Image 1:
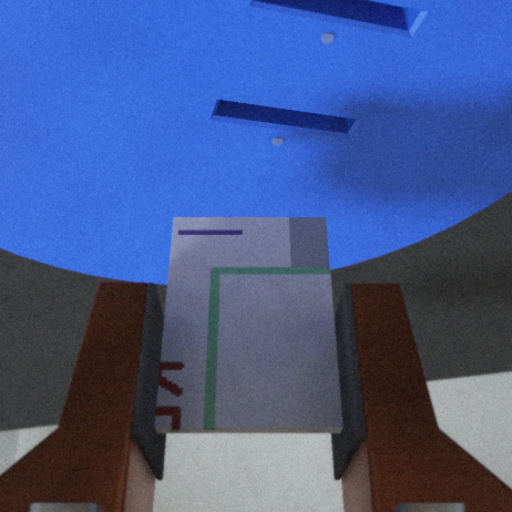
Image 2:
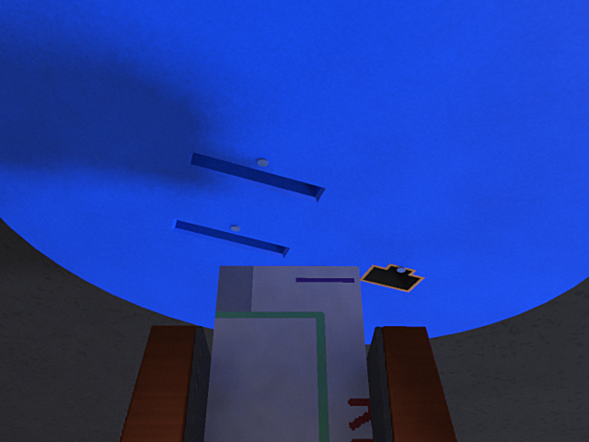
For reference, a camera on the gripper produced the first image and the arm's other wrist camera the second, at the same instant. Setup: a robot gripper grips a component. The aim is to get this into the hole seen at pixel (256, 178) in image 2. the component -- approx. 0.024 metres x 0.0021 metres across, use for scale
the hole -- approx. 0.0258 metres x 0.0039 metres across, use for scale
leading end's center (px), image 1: (249, 219)
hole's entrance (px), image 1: (287, 120)
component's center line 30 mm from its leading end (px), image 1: (248, 415)
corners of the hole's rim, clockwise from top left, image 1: (220, 102), (357, 122), (348, 136), (214, 118)
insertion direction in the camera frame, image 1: [-0.10, -0.77, 0.63]
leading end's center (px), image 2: (289, 268)
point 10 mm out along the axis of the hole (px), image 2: (248, 220)
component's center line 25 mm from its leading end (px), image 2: (288, 412)
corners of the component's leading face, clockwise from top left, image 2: (219, 264), (358, 265), (357, 271), (220, 271)
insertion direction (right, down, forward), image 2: [0.10, -0.82, 0.56]
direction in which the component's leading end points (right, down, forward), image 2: [0.00, -0.80, 0.60]
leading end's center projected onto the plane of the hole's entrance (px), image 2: (300, 178)
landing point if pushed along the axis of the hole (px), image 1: (238, 127)

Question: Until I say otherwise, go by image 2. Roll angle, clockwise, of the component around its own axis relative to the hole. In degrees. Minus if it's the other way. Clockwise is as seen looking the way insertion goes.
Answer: -16.6

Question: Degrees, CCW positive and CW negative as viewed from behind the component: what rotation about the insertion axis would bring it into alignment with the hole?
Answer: -16.6°

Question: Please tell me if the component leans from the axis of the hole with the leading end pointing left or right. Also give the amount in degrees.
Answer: left, 5.5°

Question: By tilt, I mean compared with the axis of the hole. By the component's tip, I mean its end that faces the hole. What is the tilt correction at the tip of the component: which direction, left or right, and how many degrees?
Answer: Right, 5.5°

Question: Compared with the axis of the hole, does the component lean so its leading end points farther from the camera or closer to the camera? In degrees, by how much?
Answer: farther, 3.1°

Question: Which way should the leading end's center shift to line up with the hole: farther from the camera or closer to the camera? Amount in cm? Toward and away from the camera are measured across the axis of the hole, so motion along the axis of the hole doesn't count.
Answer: farther, 0.20 cm
